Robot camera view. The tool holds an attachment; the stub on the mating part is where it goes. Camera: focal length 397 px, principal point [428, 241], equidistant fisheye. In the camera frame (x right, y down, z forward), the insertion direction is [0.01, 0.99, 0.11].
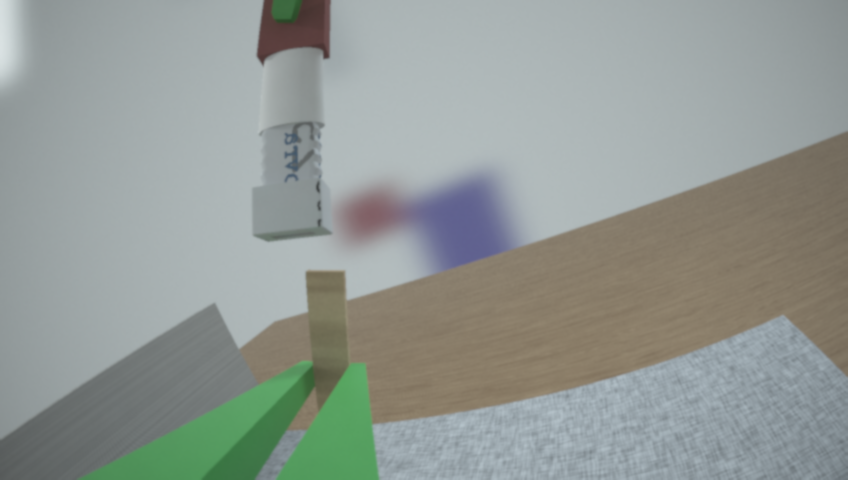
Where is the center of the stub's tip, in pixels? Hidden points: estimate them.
[325, 270]
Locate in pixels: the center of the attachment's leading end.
[293, 235]
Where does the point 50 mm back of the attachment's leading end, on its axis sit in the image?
[293, 53]
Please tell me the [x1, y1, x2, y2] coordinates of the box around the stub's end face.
[305, 269, 345, 271]
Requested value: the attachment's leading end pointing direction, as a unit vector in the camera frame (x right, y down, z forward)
[0.11, 0.98, -0.14]
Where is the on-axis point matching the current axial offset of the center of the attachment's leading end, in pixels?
[323, 231]
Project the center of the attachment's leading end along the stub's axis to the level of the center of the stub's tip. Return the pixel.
[295, 277]
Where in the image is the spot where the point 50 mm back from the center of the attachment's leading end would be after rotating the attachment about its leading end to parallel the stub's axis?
[297, 27]
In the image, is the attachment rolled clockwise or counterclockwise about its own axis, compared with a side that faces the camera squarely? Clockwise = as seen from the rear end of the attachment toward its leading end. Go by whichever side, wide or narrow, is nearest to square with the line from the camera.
Clockwise
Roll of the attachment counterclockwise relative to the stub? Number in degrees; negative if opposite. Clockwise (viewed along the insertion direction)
0.0
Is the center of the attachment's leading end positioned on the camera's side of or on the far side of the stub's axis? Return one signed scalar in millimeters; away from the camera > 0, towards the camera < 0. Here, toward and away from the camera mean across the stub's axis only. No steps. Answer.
-7.3
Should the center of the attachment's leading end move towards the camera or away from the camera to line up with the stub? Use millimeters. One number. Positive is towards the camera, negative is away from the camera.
-7.3
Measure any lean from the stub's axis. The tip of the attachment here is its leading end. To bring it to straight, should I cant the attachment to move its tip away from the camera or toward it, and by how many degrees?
Tip away from the camera, 15.5°
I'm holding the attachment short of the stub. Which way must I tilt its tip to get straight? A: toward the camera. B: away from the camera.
B
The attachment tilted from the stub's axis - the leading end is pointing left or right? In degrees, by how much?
Right, 1.2 degrees
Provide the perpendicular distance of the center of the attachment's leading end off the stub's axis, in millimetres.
10.4 mm
